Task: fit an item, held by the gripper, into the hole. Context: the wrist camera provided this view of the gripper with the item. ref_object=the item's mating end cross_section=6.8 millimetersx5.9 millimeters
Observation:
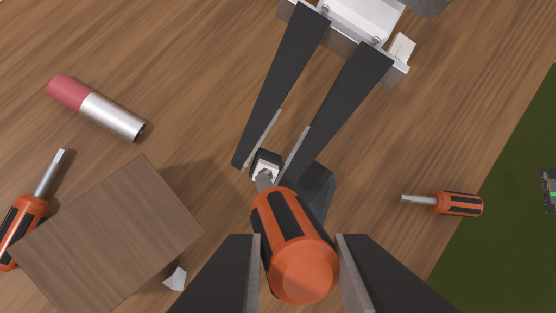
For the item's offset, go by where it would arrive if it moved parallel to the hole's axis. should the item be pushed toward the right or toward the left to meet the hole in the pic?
toward the right
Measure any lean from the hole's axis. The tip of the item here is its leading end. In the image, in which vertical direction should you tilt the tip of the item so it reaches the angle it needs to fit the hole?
Down
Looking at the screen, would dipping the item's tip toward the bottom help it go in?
Yes
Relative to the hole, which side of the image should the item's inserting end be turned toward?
Right
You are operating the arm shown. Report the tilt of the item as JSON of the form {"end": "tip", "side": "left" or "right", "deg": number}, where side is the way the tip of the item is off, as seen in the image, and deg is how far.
{"end": "tip", "side": "left", "deg": 9.1}
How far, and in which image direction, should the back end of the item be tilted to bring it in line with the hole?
9.1° to the left
